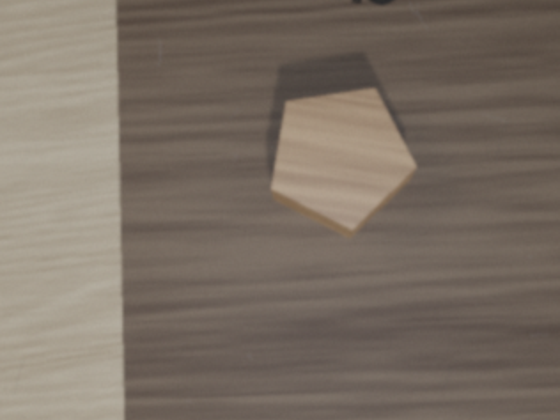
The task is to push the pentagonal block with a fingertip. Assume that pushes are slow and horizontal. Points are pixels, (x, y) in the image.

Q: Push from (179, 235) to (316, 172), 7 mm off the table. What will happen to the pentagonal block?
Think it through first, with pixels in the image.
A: In the image, it goes mostly right.
The center of mass is at (339, 161).
The push's line passes through the center of mass.
Pushing right, through the center of mass, slides it with almost no turn.
Answer: It slides along with almost no turn.
